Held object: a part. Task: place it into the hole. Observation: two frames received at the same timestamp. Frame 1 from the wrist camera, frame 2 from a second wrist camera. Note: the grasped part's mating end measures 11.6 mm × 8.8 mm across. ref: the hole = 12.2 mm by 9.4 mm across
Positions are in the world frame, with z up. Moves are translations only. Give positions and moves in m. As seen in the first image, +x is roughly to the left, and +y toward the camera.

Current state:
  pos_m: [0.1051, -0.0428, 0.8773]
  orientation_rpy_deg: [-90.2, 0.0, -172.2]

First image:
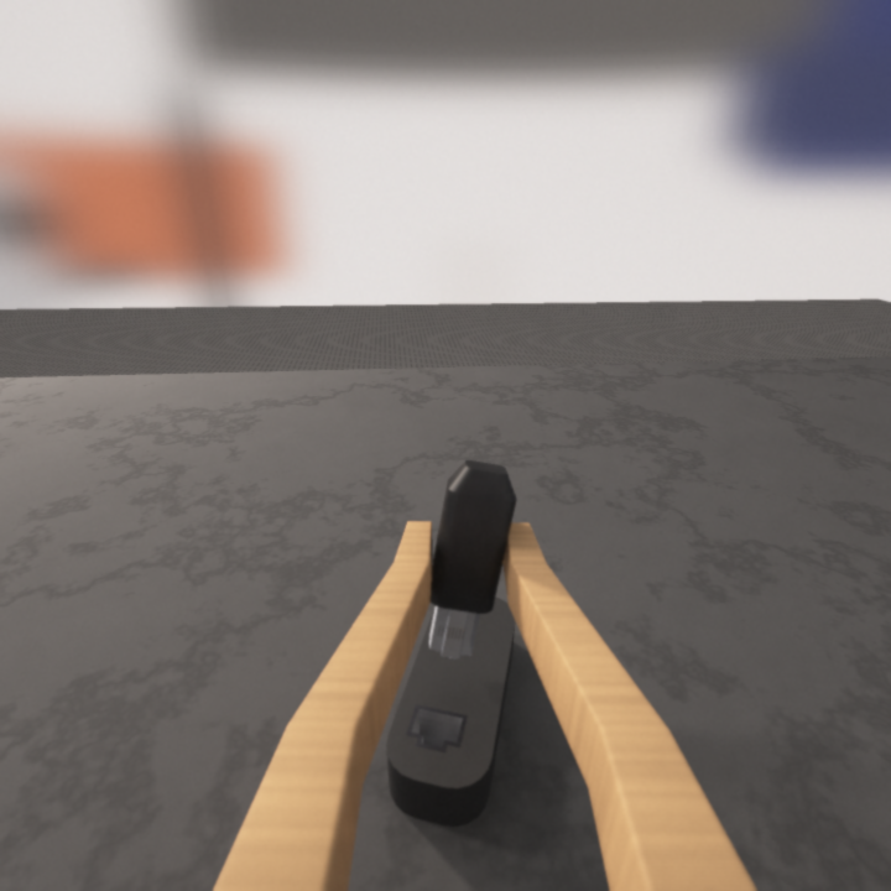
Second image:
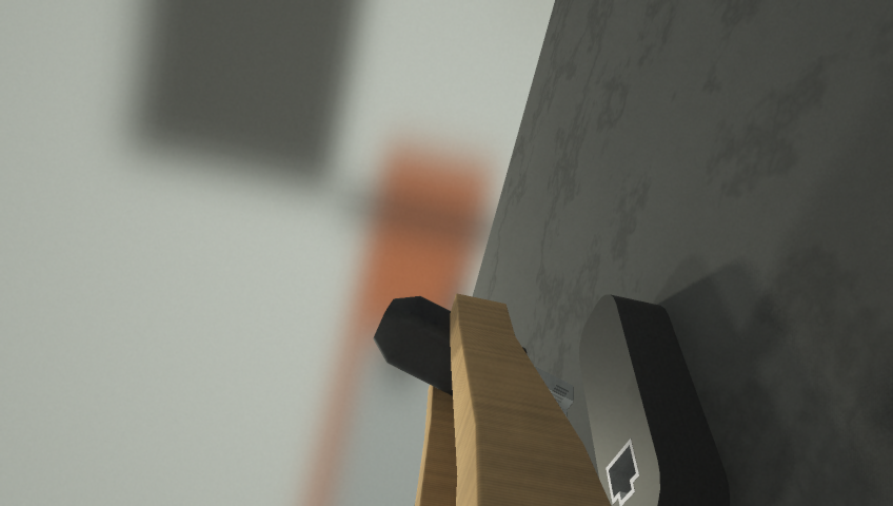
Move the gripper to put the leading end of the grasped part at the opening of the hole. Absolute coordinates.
[0.1062, -0.0279, 0.8643]
